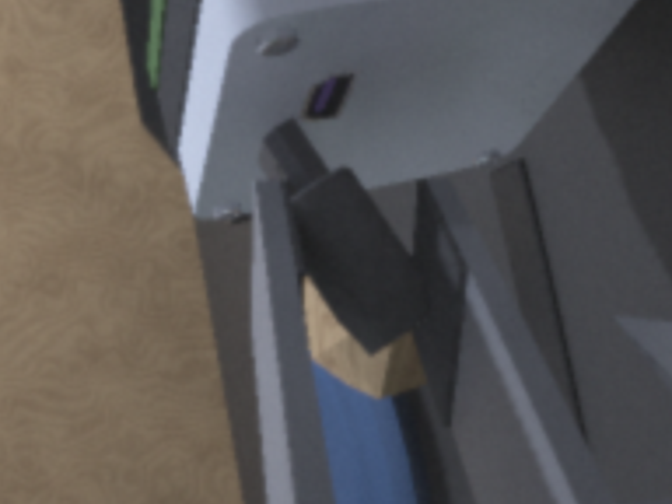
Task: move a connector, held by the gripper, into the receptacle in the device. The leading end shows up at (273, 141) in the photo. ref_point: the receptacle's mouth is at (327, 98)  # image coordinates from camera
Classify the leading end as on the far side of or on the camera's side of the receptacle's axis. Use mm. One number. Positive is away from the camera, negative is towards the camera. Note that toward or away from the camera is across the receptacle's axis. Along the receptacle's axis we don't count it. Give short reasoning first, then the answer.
Leading end at (273, 141), receptacle at (327, 98)
Gap along the axis ≈ 4.5 mm
Pushed straight in, it lands at (265, 111)
Its miss has a component of 4.9 px towards the camera
Scale that way ≈ 2.63 px/mm
Offset = 4.9 / 2.63 = 1.9 mm
So: -1.9

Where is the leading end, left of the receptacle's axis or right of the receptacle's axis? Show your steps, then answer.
Leading end at (273, 141), receptacle at (327, 98)
Gap along the axis ≈ 4.5 mm
Pushed straight in, it lands at (265, 111)
Its miss has a component of 63.1 px left
Scale that way ≈ 7.49 px/mm
Offset = 63.1 / 7.49 = 8.4 mm
So: left

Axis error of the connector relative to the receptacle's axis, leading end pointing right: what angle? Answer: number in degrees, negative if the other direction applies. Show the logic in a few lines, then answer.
Leading end at (273, 141)
30 mm back along its center line: (400, 332)
If it were straight, that would be at (330, 361)
The difference has a component of 75.2 px right
At about 7.96 px/mm, that's 75.2 / 7.96 = 9.4 mm
Its back end leans asin(9.4 / 30) = 18° that way, so its leading end points left
So: -18
